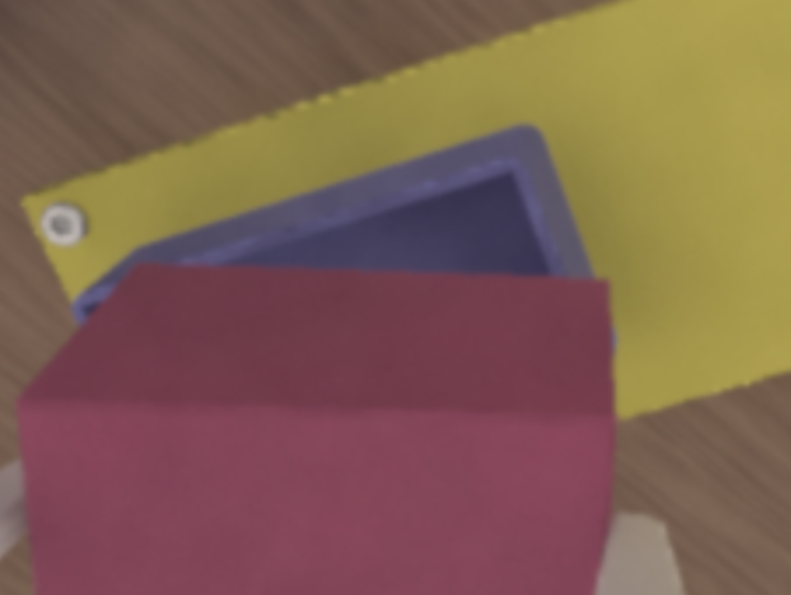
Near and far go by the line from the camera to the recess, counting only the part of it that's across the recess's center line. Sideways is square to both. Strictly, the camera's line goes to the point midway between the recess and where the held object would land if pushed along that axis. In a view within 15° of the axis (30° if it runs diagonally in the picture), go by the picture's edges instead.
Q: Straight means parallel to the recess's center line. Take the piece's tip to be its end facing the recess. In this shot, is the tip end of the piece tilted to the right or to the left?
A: It's tilted to the left.
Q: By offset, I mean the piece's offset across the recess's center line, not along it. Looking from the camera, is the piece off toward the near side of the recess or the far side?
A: Near side
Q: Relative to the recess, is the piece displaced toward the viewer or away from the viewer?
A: Toward the viewer
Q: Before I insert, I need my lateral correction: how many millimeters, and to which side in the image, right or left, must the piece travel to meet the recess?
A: 6 mm, left
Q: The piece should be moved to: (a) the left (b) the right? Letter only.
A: a
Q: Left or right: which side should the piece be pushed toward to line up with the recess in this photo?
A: left
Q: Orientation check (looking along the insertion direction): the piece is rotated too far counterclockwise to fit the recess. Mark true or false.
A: False
